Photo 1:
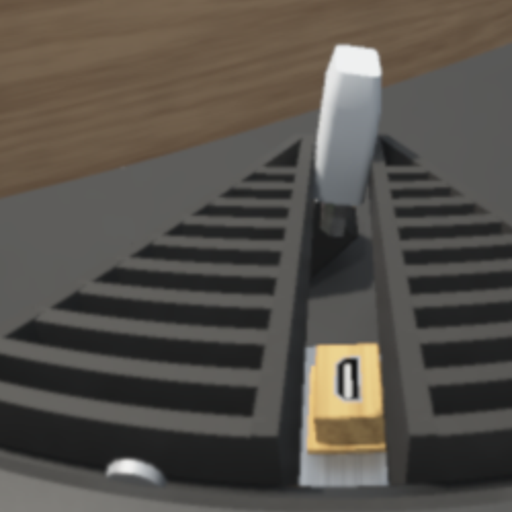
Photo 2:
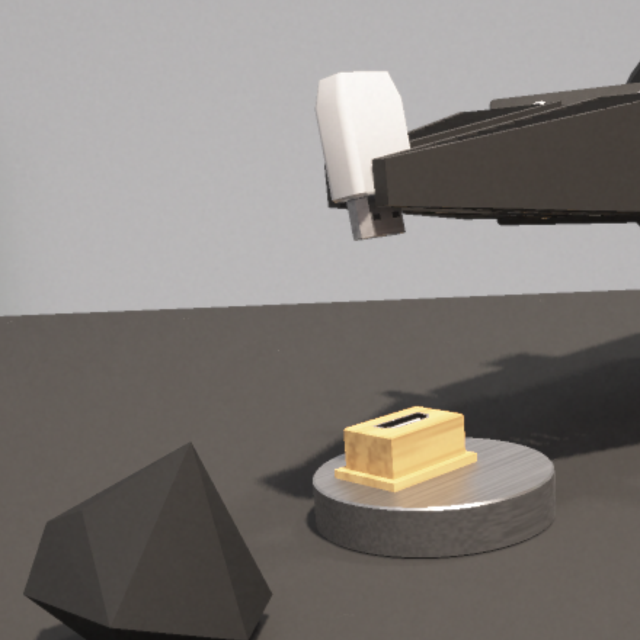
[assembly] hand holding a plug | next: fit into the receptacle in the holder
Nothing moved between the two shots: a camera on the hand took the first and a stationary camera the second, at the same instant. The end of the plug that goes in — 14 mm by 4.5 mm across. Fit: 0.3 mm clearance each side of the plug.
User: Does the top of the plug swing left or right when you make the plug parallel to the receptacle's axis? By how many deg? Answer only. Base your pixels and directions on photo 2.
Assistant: Right, 7.1 deg

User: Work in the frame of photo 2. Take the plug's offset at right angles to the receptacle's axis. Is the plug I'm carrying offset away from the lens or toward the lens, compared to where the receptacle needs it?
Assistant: It's offset toward the lens.

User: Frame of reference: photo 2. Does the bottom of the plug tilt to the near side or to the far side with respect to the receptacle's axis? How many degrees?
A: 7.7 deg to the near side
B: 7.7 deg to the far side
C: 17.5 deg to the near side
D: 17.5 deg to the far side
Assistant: A

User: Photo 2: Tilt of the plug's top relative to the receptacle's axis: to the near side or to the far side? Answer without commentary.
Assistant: Far side
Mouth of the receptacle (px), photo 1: (347, 378)
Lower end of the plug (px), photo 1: (331, 217)
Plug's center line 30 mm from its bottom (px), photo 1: (353, 87)
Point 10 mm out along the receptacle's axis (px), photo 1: (346, 350)
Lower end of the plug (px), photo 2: (382, 236)
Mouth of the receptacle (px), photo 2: (404, 420)
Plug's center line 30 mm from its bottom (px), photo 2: (358, 101)
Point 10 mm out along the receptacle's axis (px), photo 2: (401, 379)
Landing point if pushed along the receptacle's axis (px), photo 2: (394, 426)
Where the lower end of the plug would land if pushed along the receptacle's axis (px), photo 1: (340, 364)

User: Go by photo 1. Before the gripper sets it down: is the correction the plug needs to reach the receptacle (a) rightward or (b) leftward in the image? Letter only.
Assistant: a

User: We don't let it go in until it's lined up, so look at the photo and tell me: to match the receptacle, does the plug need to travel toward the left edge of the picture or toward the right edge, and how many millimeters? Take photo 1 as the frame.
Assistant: Toward the right edge, 1.5 mm

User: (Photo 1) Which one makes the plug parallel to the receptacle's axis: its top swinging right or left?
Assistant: Left
